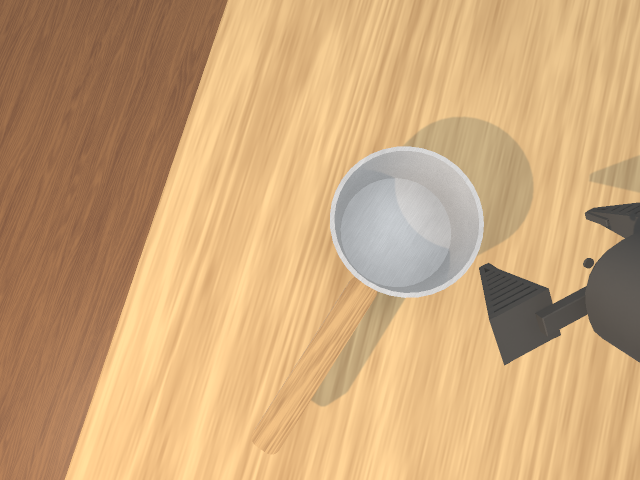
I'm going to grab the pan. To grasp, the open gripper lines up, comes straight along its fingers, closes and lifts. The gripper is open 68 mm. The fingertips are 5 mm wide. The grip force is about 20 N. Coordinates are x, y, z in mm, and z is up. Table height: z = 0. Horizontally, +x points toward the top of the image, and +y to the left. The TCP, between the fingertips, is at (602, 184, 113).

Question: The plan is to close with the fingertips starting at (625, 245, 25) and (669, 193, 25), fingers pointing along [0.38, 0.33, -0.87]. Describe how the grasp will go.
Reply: It swings in the fingers, since they grip too far from its center of mass.
